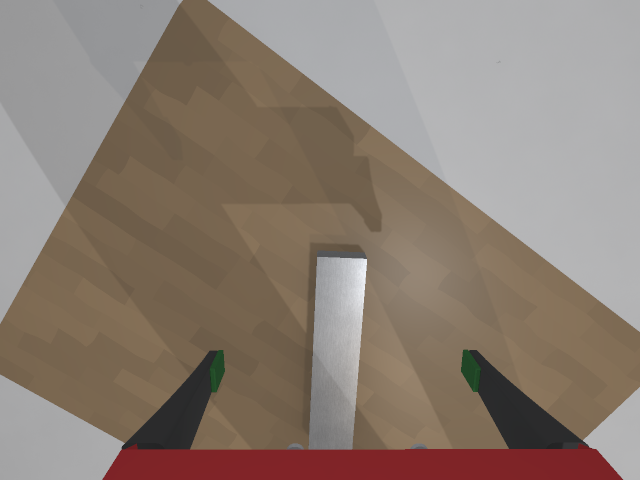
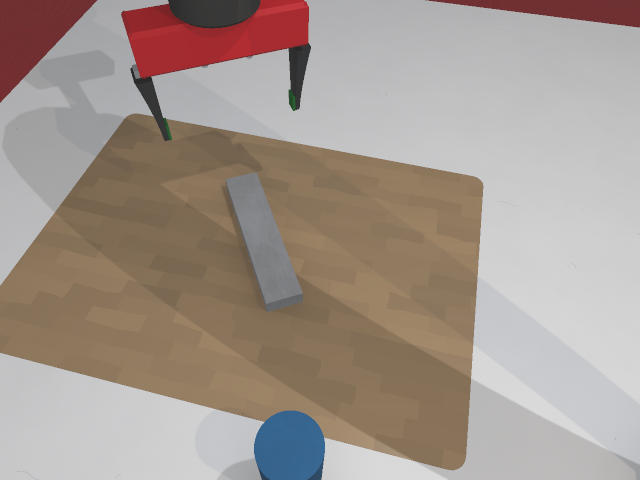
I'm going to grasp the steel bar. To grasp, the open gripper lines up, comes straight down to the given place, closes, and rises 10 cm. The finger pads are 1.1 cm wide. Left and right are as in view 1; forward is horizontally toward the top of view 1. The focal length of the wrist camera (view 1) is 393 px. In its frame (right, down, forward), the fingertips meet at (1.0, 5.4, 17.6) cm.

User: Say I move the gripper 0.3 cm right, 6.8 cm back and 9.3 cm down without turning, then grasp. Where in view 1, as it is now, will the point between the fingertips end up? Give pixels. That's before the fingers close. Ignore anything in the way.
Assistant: (338, 372)

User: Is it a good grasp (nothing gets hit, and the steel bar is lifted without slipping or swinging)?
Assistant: Yes
